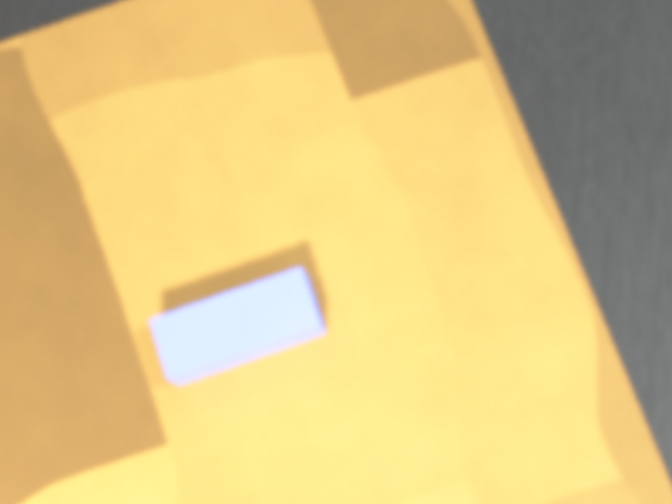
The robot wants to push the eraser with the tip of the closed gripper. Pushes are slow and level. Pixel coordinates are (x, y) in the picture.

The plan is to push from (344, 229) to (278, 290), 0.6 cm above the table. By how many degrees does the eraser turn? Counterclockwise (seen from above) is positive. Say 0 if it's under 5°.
0
